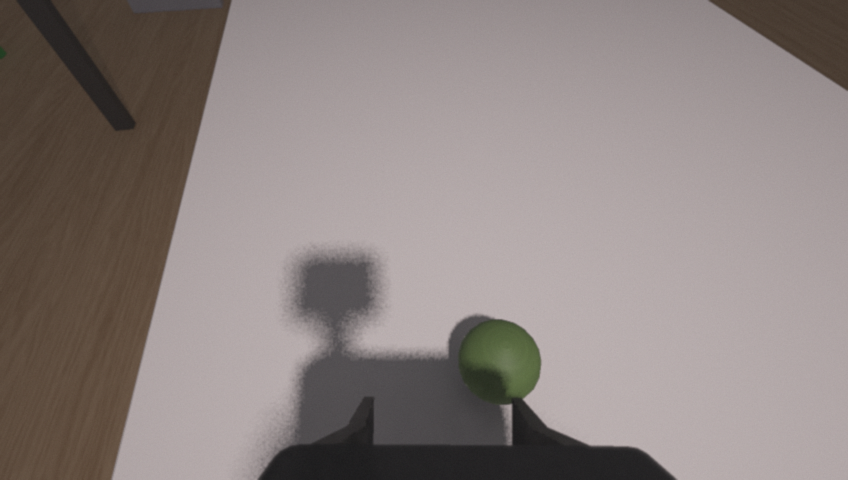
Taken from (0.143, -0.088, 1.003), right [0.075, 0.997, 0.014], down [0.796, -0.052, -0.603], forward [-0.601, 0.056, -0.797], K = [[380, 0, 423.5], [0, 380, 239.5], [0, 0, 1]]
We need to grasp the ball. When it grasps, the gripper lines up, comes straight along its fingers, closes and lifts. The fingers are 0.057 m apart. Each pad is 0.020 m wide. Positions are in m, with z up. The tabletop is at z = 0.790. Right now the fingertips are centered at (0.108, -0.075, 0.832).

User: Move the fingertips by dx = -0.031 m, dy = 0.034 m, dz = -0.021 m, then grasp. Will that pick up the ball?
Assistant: Yes.

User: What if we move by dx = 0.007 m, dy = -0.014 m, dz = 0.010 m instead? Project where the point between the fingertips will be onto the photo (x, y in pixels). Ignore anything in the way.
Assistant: (408, 437)

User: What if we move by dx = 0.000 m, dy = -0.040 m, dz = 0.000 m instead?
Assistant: (346, 429)
